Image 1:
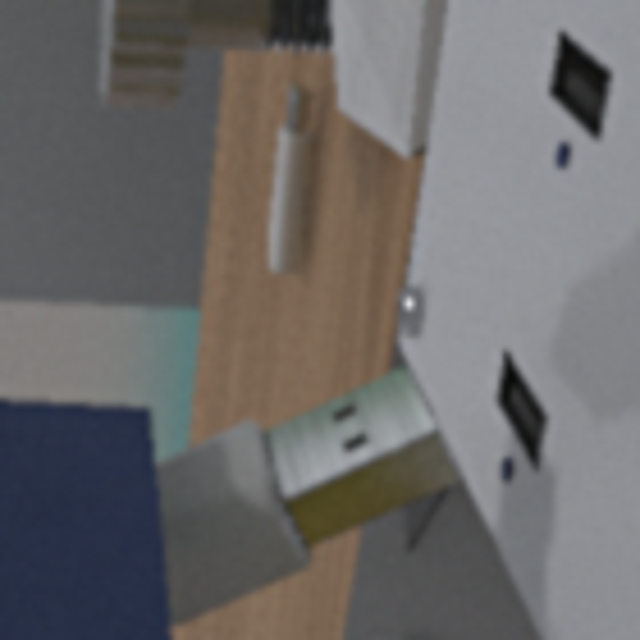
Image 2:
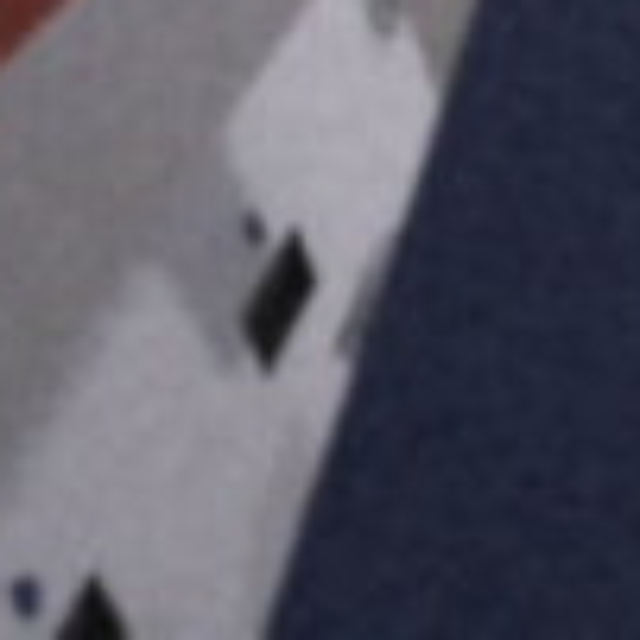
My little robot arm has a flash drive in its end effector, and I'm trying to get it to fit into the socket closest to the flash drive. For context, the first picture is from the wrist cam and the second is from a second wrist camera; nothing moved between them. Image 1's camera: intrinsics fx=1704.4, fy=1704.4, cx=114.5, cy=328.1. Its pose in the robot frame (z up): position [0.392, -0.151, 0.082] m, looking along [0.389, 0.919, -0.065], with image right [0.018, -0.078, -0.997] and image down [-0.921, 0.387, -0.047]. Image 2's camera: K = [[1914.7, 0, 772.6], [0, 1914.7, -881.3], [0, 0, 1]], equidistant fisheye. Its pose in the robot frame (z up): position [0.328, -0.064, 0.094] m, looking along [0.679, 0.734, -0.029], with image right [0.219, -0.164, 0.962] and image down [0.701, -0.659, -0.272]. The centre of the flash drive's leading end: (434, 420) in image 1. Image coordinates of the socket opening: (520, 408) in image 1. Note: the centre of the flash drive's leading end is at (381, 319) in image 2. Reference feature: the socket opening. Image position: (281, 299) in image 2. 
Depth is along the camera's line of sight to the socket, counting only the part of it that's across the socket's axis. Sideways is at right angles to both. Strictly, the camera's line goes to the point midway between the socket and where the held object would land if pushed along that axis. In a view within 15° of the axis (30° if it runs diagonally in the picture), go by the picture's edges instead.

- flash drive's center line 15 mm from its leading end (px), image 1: (246, 506)
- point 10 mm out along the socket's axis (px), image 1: (387, 402)
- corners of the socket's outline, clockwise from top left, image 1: (504, 345), (548, 416), (537, 475), (495, 401)
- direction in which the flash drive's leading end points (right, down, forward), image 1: [0.89, -0.43, -0.13]
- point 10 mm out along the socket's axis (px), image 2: (435, 279)
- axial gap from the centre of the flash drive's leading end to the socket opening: 7 mm
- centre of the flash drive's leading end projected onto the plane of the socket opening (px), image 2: (267, 333)
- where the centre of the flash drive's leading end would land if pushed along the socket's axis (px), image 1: (533, 424)
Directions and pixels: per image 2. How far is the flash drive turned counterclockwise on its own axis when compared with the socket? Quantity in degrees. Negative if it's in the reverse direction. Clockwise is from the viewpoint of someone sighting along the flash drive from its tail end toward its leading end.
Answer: 3
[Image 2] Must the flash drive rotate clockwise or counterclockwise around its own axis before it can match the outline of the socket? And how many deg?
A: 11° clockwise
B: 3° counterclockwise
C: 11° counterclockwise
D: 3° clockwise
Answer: D
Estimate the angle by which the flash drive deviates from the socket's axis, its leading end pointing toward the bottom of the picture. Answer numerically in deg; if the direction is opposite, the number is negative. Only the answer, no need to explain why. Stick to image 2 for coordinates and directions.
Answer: 26
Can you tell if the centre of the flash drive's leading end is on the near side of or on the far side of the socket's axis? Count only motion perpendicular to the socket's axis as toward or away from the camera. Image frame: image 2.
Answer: near side
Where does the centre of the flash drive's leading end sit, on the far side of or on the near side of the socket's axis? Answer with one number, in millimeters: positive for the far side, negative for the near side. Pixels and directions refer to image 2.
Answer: -3
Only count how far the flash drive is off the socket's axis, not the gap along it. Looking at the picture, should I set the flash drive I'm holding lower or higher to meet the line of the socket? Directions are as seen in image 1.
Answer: higher
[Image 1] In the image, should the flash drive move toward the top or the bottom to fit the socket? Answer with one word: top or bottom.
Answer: top
